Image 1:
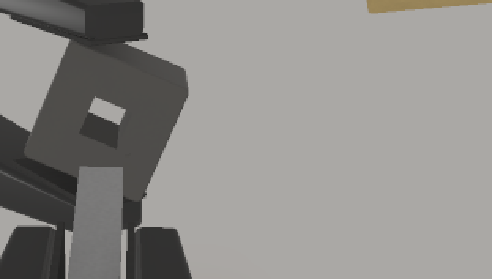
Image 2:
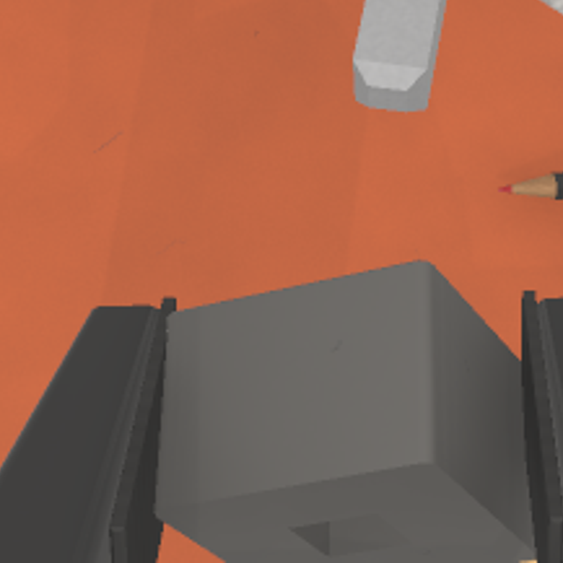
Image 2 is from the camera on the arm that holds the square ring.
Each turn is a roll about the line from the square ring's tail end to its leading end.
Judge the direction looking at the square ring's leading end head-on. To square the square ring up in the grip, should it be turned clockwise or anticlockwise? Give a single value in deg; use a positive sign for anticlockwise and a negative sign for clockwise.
23
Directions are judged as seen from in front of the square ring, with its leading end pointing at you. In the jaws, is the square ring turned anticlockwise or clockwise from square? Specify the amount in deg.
23° clockwise
